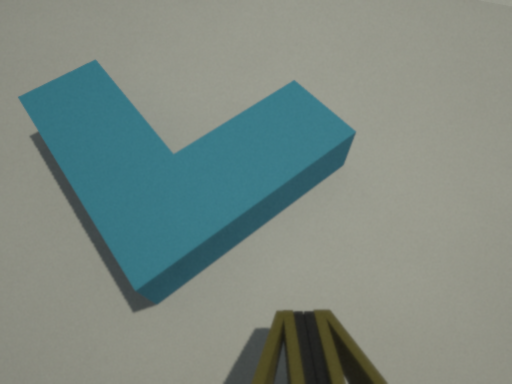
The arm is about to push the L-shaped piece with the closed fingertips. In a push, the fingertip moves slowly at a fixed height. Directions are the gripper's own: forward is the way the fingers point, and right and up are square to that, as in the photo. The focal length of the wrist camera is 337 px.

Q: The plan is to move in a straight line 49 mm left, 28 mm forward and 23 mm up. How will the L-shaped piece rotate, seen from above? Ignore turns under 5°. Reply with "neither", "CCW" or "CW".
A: CW
